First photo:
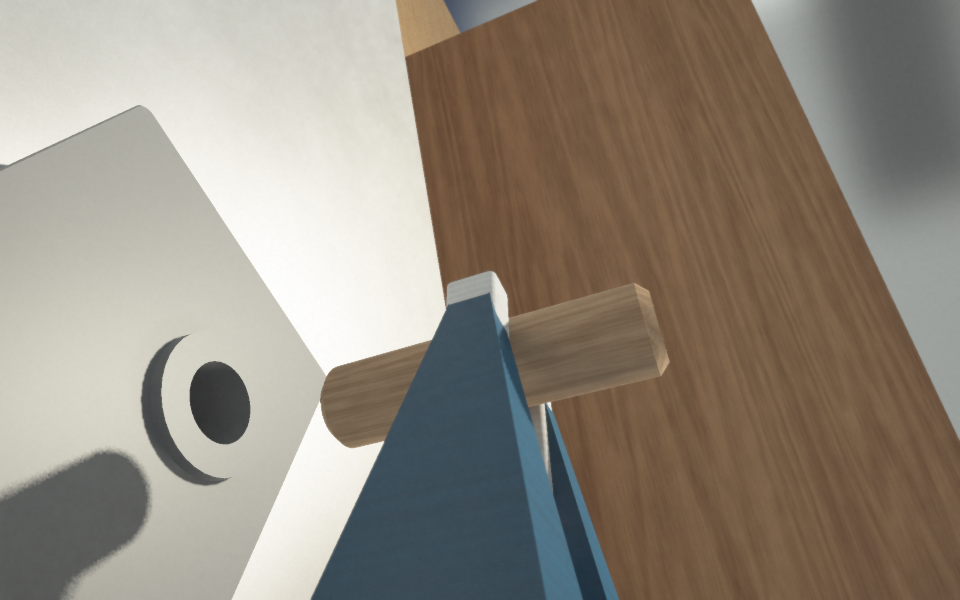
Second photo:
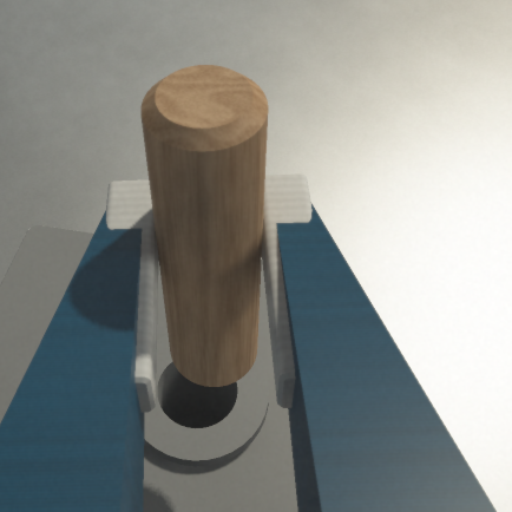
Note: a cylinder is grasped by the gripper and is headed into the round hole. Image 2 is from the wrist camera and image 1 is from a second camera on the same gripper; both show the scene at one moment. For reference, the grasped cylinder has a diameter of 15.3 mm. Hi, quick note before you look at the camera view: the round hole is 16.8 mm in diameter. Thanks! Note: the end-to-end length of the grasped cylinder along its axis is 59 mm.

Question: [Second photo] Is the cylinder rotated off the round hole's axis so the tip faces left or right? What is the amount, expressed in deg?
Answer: 0°

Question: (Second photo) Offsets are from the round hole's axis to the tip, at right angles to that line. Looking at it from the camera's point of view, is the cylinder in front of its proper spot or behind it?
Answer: front

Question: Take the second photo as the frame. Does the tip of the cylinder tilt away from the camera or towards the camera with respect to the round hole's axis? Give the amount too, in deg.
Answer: 1° away

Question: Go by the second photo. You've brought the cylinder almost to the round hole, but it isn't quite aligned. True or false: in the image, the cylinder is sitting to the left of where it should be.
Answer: False

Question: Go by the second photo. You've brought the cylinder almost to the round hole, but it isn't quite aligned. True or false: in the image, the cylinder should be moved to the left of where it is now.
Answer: True

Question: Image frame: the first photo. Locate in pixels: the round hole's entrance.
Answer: (221, 402)

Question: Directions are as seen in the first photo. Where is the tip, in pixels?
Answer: (338, 408)

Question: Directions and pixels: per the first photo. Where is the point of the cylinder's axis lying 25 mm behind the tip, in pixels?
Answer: (462, 376)

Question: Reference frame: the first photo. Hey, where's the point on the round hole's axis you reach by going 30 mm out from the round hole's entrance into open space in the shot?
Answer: (353, 364)

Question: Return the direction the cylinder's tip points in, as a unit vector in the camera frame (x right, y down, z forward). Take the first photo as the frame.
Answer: [-0.93, 0.27, 0.26]

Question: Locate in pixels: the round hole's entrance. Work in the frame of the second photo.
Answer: (197, 389)

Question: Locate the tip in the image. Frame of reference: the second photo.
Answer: (213, 351)

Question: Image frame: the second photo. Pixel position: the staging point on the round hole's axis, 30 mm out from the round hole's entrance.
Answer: (190, 307)

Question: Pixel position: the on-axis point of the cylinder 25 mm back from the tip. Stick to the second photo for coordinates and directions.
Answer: (210, 267)

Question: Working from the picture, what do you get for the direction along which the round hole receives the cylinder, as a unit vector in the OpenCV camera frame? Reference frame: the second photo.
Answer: [0.05, 0.71, 0.70]

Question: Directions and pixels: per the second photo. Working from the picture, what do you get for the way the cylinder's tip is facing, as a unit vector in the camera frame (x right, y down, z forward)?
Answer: [0.05, 0.71, 0.71]

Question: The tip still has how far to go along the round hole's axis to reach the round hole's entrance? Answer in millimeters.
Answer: 26 mm

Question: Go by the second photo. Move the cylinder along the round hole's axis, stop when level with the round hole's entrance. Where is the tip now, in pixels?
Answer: (216, 418)

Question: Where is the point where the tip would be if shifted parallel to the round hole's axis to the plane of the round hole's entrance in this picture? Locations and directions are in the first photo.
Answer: (225, 439)

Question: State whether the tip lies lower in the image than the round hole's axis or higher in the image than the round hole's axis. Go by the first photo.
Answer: Lower

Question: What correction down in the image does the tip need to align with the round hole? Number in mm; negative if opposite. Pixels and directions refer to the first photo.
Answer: -7

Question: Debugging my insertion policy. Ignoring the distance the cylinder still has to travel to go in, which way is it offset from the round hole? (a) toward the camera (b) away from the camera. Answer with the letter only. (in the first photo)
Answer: a
